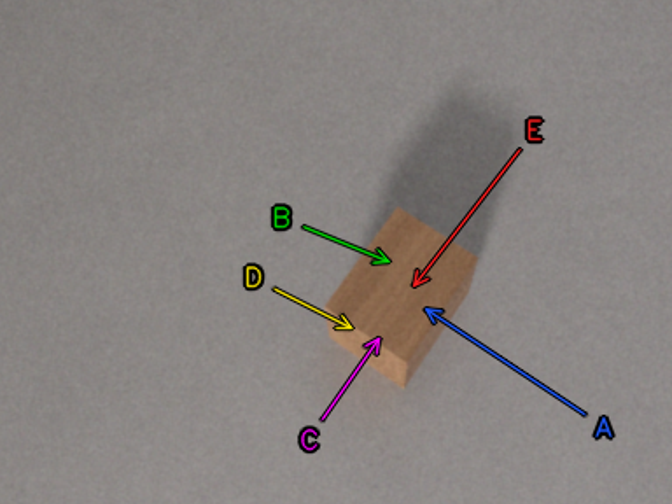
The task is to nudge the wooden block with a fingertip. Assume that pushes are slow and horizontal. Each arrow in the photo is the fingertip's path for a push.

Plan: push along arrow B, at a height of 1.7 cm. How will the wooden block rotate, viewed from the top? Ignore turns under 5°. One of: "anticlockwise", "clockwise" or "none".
clockwise
